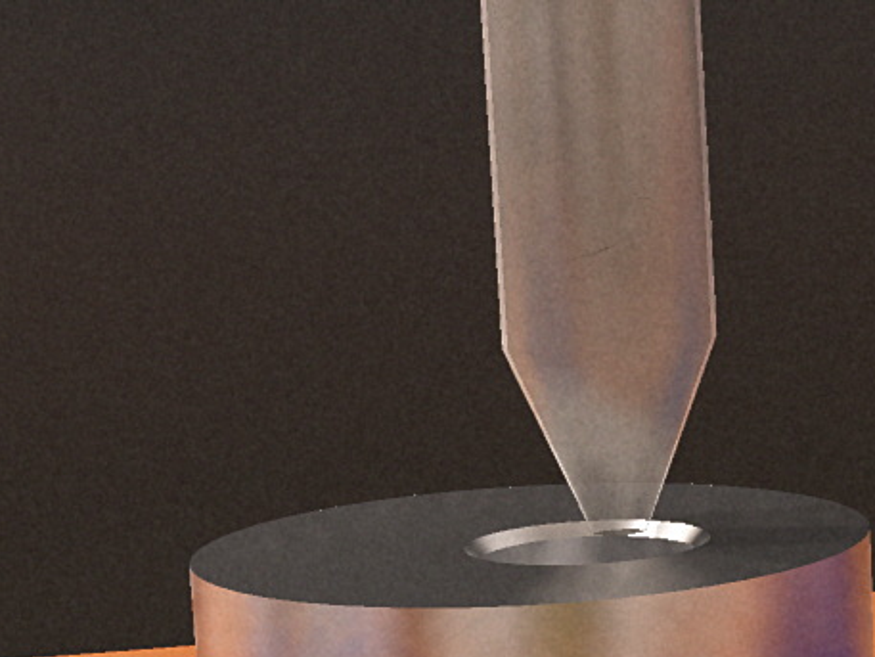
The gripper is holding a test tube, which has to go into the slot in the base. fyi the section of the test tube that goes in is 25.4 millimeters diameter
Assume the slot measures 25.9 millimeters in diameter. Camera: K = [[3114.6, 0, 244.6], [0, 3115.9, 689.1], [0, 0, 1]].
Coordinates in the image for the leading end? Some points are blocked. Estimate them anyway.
[619, 532]
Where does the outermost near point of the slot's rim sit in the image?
[587, 561]
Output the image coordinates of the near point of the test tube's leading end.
[620, 535]
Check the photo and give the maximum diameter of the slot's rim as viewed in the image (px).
217 px
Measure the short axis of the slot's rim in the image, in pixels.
38 px
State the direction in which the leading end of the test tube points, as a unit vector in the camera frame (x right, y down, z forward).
[0.08, 0.98, 0.16]
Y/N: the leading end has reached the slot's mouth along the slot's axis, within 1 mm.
Yes
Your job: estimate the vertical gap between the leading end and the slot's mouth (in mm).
0.3 mm
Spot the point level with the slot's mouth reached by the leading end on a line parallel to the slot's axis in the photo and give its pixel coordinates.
[620, 535]
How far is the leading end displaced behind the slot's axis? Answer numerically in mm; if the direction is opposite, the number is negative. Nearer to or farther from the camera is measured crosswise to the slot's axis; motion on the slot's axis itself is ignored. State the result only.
3.4
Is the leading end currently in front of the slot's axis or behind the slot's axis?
Behind
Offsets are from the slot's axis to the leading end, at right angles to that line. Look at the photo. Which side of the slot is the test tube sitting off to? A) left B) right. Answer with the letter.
B
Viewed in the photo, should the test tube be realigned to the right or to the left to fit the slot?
Left
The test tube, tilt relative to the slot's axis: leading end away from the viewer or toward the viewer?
Toward
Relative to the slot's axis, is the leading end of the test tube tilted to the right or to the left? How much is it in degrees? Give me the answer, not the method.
Right, 1 degree
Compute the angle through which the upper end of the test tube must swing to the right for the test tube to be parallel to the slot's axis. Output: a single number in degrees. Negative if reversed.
1
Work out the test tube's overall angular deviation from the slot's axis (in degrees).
3 degrees
